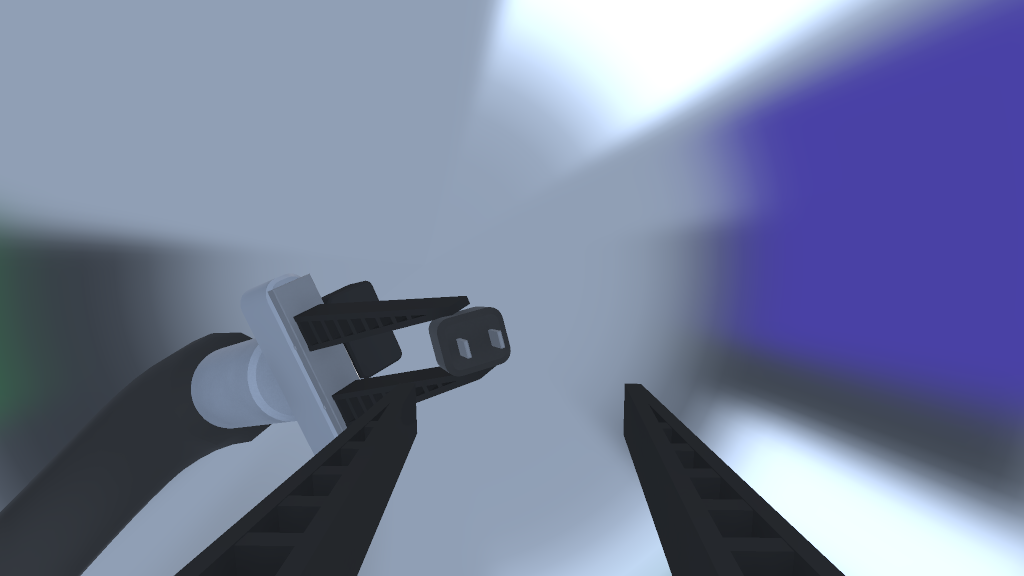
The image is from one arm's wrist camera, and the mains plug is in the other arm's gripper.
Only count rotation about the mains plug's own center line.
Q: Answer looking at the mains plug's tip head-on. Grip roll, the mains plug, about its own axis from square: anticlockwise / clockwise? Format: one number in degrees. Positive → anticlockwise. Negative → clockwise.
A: -10
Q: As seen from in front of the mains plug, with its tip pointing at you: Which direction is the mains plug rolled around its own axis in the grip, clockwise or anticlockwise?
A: clockwise
